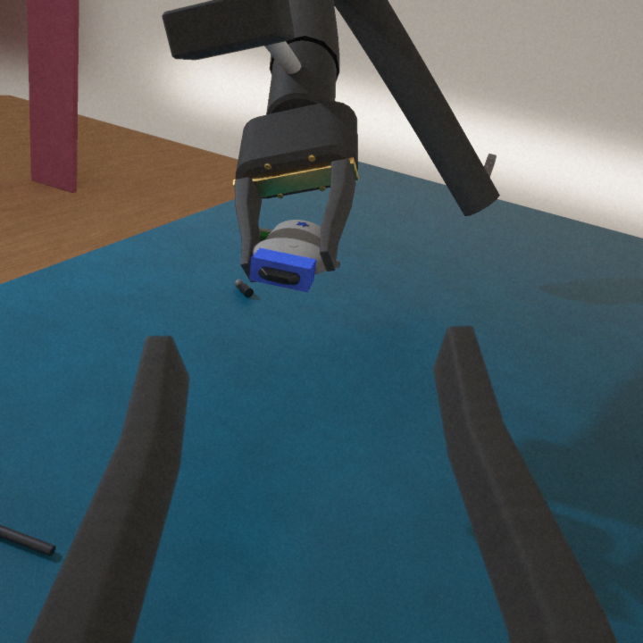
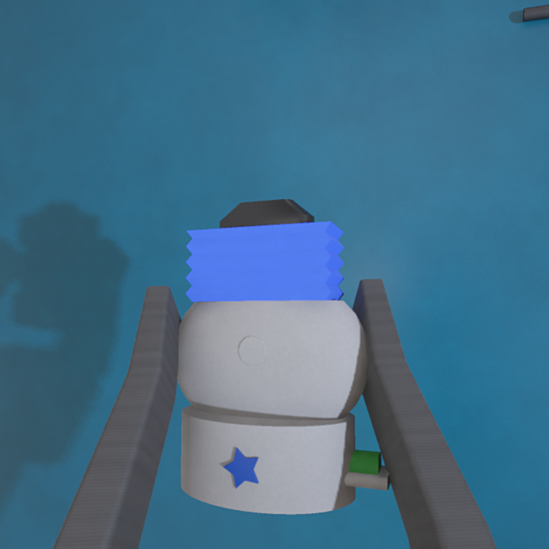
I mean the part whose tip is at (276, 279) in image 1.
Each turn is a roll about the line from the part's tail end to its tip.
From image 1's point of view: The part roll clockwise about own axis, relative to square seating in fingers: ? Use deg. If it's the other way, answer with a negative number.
20
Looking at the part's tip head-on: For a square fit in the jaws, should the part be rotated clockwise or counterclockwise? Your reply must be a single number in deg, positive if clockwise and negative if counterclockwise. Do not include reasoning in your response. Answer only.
-20
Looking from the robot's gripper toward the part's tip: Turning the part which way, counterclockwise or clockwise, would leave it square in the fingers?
Clockwise
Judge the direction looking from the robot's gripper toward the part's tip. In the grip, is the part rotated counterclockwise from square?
Yes
